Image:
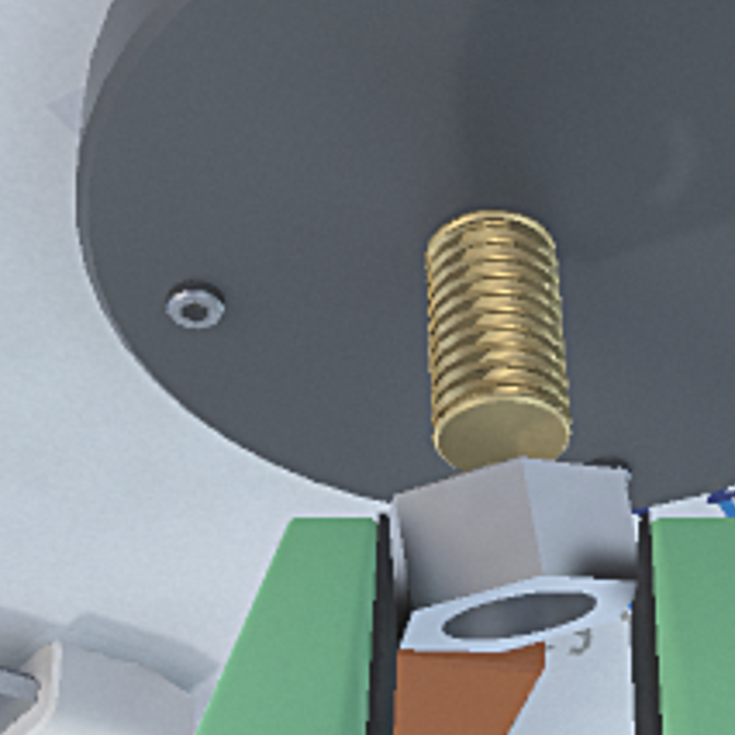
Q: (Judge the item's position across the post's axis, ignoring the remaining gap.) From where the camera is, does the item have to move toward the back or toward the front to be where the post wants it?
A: front
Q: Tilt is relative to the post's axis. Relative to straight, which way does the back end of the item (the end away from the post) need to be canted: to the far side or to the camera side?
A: Camera side
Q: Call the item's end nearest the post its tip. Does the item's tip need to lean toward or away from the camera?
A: It needs to lean away from the camera.
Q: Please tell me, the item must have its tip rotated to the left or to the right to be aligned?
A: To the right.
